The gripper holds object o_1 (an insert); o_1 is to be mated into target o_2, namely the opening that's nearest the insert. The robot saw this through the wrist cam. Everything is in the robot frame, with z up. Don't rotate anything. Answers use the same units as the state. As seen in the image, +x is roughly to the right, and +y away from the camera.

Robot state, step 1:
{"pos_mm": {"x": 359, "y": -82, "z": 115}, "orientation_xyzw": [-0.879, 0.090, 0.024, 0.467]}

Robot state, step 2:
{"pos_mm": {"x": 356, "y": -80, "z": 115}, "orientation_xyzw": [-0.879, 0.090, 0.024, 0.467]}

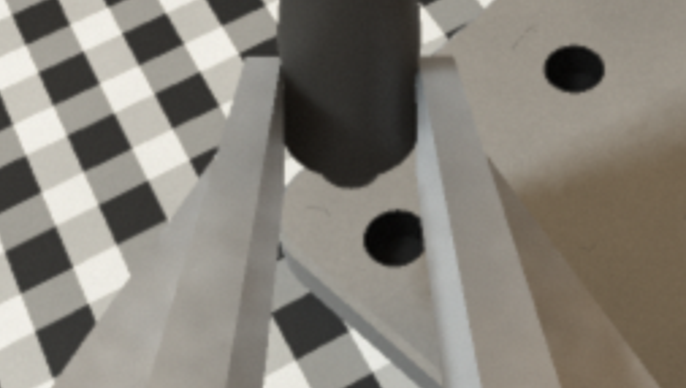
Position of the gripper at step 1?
{"x": 359, "y": -82, "z": 115}
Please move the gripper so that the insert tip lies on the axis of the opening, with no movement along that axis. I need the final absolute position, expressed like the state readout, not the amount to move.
{"x": 360, "y": -74, "z": 115}
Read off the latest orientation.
[-0.879, 0.090, 0.024, 0.467]
